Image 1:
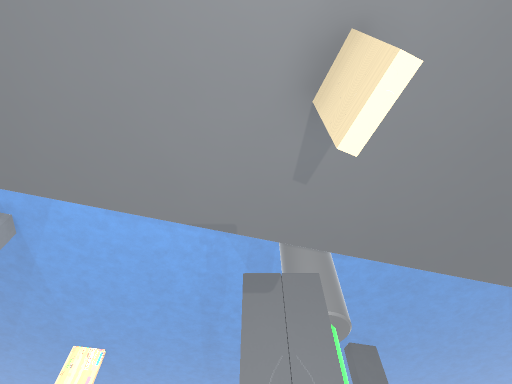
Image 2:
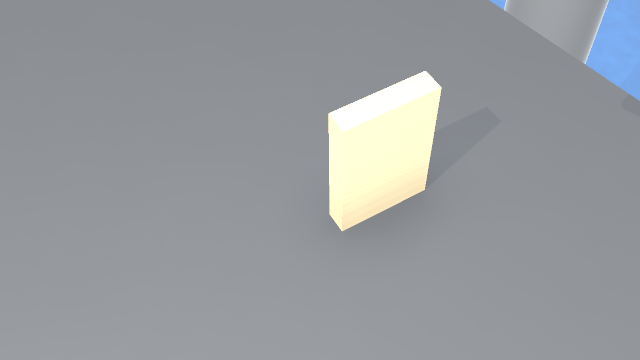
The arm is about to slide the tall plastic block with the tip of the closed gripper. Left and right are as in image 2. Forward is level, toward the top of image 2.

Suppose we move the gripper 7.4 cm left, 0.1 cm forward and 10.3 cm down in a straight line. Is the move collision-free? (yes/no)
no
